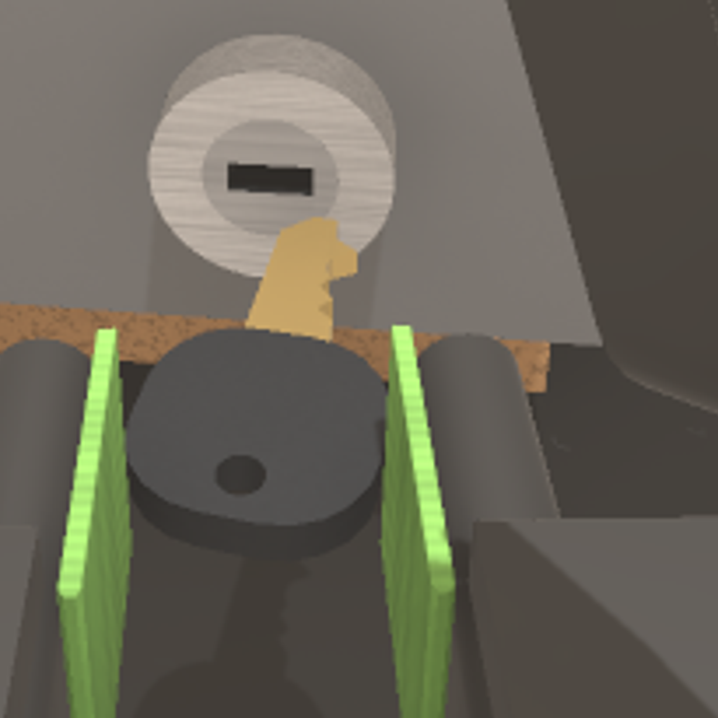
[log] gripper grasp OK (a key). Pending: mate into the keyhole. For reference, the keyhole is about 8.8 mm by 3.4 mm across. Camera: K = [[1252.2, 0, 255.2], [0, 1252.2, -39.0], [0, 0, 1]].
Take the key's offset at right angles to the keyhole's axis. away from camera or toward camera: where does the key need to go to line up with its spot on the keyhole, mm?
toward camera, 4.3 mm
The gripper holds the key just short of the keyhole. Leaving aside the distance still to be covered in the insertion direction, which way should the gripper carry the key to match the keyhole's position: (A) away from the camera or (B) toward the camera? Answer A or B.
B
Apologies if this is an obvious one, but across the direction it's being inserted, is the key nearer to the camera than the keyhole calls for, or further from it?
further
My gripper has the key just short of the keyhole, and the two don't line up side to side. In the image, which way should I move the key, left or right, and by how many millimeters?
Left, 6.3 mm
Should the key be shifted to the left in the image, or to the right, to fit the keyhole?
It should be shifted to the left.
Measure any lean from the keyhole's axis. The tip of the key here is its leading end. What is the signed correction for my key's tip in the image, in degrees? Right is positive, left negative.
-7.4°
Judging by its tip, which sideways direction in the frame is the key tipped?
Right
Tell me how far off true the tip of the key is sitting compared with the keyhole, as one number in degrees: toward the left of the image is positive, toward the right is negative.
-7.4°
